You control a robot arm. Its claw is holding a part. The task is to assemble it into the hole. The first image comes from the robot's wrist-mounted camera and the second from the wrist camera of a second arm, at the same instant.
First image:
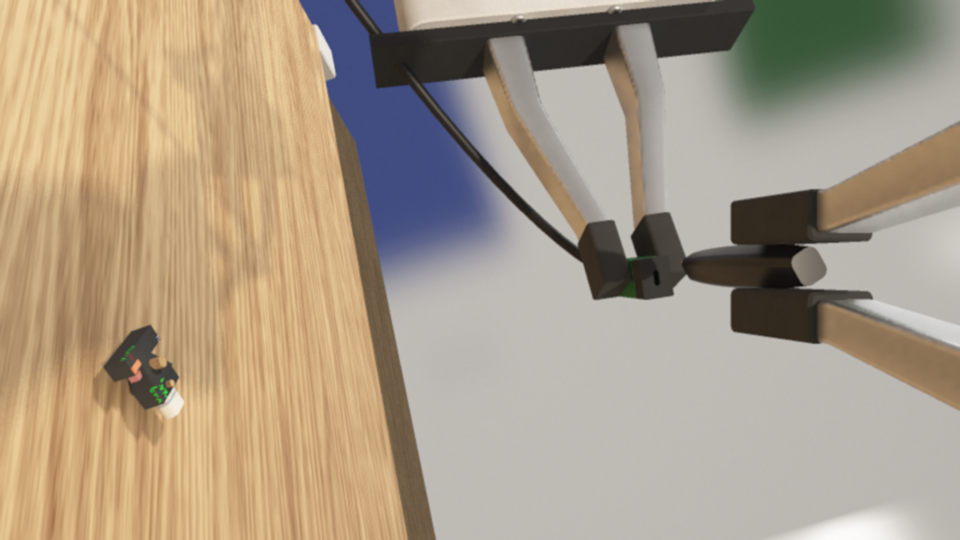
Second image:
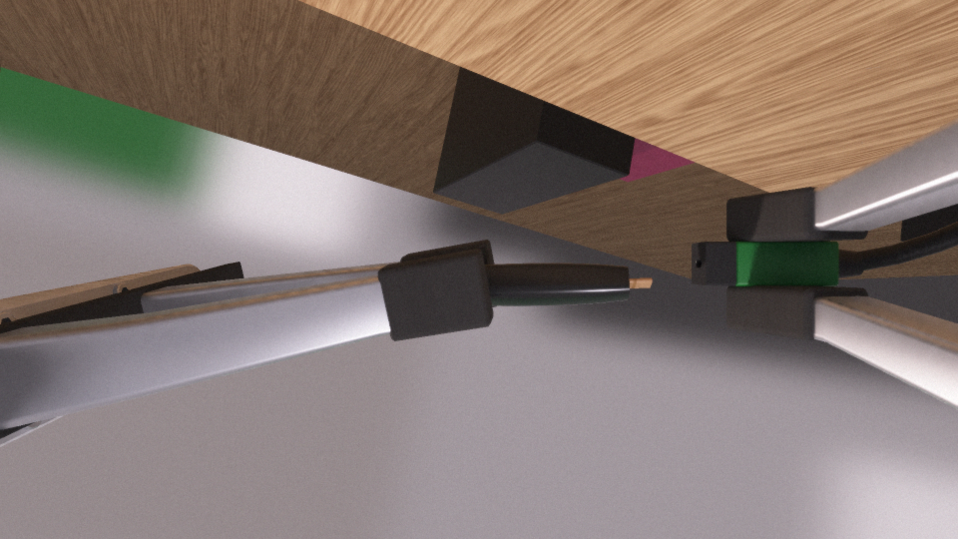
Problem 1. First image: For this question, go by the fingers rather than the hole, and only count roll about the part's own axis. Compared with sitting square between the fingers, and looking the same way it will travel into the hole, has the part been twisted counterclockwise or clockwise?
counterclockwise
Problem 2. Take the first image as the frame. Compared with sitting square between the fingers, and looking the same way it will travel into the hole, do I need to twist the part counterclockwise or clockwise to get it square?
clockwise
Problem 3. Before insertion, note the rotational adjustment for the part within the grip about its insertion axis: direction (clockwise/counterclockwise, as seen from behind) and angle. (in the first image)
Clockwise, 32°
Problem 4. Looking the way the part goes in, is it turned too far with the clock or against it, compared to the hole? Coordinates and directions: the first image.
Against it
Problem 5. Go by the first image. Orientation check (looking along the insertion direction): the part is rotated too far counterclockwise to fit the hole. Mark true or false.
True
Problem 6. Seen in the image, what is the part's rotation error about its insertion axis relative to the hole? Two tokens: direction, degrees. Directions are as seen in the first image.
anticlockwise 24
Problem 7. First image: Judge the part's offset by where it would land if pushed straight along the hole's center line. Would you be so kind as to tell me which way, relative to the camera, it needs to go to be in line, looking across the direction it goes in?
Toward the camera
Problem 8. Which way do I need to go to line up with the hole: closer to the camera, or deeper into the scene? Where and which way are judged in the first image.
Closer to the camera.
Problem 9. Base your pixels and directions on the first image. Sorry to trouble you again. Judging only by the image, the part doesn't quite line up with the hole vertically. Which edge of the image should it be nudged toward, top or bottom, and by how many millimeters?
Bottom, 3.0 mm
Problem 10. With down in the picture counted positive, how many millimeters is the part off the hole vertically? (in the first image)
-3.0 mm
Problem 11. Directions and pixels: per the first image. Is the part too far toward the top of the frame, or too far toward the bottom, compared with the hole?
Too far toward the top
